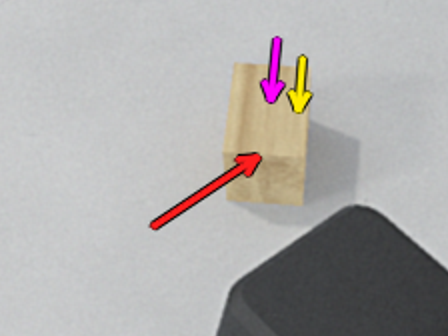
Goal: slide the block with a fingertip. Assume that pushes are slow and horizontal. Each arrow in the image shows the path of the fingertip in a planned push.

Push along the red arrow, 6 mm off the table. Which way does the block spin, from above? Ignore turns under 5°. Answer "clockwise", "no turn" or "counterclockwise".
counterclockwise
